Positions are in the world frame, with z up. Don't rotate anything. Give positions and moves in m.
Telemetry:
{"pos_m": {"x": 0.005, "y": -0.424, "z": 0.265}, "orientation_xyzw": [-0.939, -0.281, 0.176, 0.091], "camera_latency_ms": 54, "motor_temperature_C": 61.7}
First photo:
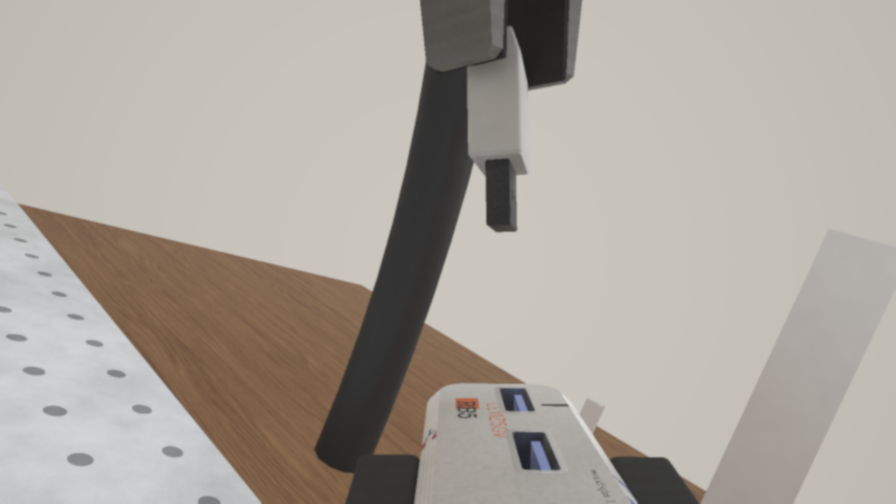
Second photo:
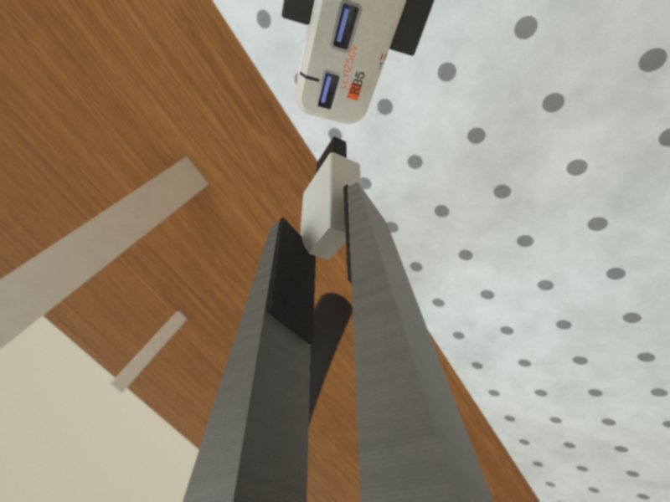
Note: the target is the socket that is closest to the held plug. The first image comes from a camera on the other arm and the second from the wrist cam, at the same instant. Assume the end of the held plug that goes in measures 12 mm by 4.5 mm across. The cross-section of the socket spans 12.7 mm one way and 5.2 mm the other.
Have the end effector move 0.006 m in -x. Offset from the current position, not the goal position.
{"x": -0.006, "y": 0.000, "z": 0.000}
